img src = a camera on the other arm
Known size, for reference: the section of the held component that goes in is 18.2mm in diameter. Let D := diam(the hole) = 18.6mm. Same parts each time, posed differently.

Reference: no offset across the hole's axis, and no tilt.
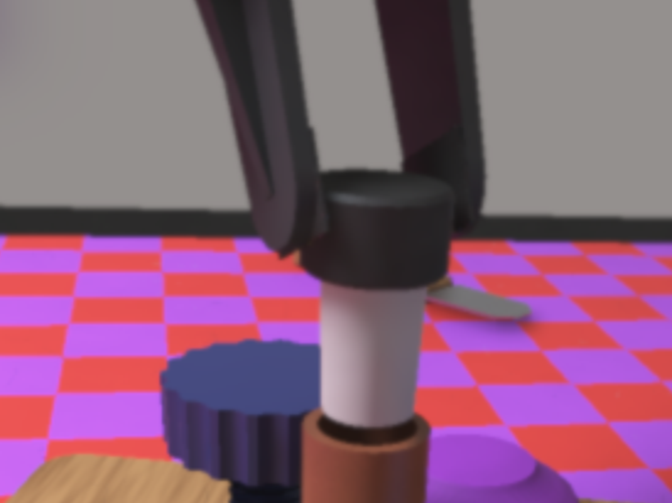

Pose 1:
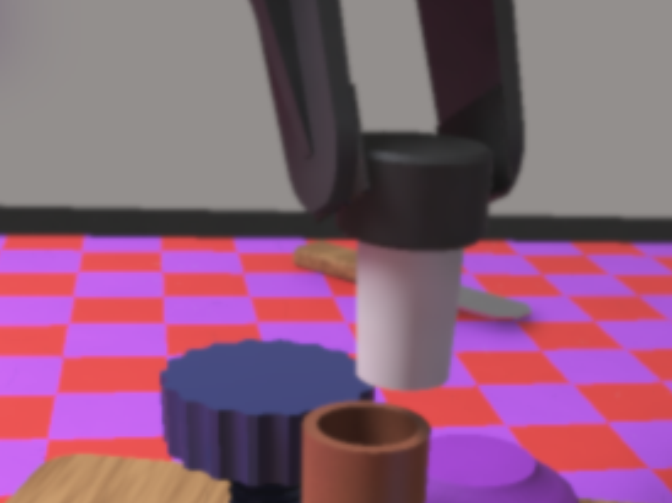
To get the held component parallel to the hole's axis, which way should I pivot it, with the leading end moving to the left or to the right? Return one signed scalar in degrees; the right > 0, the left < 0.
0
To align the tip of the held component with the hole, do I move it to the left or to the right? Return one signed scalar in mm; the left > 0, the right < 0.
6.0
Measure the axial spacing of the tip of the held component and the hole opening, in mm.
9.5

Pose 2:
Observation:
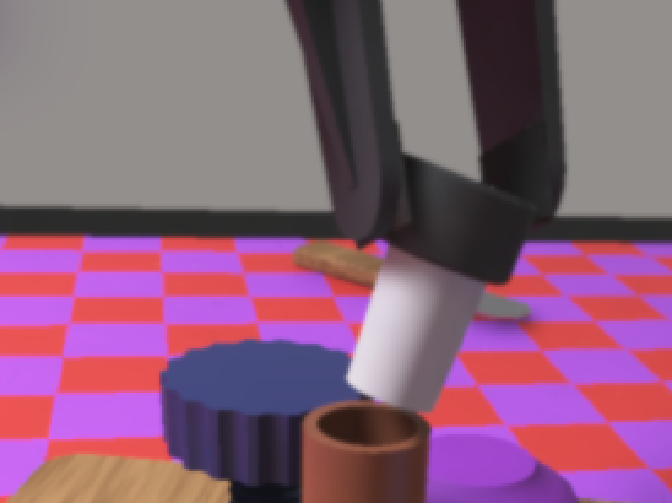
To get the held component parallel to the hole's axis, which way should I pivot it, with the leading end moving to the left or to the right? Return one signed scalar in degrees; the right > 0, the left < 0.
17
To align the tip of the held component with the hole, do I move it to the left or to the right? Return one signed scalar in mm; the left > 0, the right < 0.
3.9
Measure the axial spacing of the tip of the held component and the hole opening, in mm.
5.9

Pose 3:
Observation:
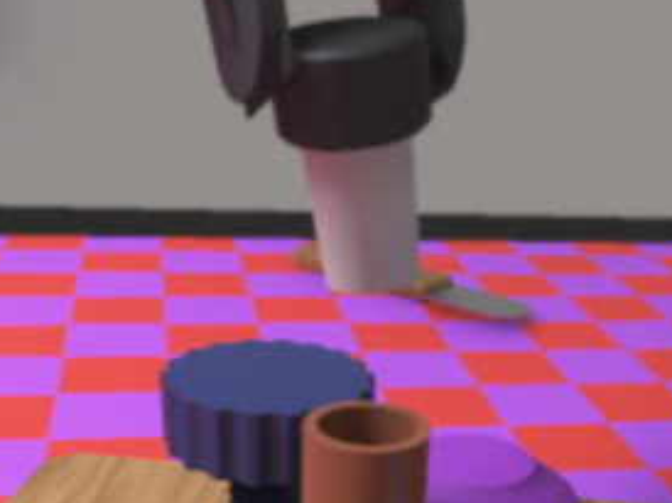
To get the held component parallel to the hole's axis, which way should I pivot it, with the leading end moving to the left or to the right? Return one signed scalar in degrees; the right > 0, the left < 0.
-9
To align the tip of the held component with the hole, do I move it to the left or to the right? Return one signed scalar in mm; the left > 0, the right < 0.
-0.1
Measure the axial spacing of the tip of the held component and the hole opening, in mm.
25.6
